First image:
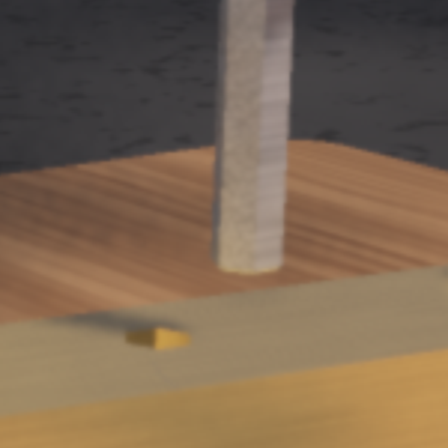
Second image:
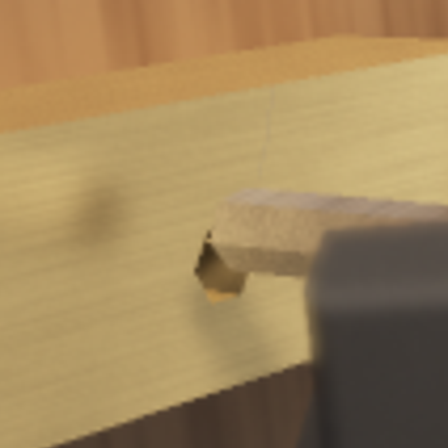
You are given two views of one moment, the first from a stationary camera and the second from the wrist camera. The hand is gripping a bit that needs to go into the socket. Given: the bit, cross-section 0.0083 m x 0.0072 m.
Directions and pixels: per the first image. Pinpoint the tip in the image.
x=245, y=266

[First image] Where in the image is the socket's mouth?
x=157, y=338

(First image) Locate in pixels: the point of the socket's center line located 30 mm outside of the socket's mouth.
x=166, y=84

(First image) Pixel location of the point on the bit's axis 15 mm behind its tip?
x=251, y=137

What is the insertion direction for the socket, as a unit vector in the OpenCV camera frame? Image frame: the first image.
[0.01, 0.97, 0.25]

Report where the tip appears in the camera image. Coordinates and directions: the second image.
x=235, y=228

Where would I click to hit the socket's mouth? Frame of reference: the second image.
x=224, y=263

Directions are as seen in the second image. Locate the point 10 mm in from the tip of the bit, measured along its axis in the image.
x=312, y=235

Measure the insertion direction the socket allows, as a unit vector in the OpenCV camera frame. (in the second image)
[-0.85, -0.03, 0.53]

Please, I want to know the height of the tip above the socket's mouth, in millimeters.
9.2

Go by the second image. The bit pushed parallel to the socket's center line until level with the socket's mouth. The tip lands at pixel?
x=167, y=221

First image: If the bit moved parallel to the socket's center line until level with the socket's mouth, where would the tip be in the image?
x=242, y=343

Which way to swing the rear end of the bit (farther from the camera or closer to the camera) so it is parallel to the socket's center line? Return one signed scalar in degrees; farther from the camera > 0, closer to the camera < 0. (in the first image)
0

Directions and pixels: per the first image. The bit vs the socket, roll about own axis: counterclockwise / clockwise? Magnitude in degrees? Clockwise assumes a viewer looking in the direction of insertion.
9 degrees counterclockwise
